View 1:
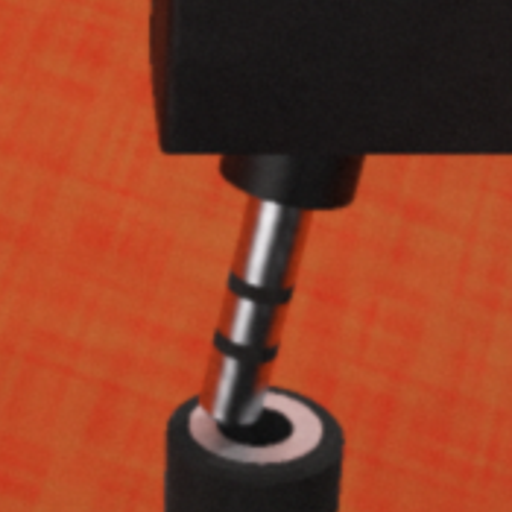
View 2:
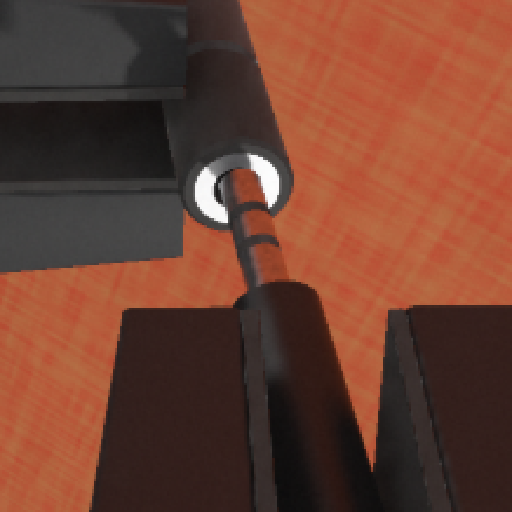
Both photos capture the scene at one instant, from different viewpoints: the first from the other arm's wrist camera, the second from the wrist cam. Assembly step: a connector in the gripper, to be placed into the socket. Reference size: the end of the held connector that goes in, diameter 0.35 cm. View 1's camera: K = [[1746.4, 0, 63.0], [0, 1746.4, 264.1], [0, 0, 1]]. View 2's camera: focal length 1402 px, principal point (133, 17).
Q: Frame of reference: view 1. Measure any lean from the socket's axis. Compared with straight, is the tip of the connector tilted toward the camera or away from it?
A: The tip is tilted 4° toward the camera.

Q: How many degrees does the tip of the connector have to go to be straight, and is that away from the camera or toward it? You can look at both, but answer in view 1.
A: 4°, away from the camera

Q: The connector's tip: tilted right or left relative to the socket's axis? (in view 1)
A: left

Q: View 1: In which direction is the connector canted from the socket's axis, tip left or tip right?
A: left
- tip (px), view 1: (227, 415)
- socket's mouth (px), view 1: (255, 426)
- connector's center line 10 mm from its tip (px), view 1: (269, 251)
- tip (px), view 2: (239, 178)
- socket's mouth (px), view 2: (237, 188)
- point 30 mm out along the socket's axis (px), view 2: (305, 458)
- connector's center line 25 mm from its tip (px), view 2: (308, 436)
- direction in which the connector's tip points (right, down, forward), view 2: [-0.14, -0.63, 0.76]
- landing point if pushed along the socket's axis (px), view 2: (237, 173)
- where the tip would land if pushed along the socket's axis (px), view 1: (227, 426)
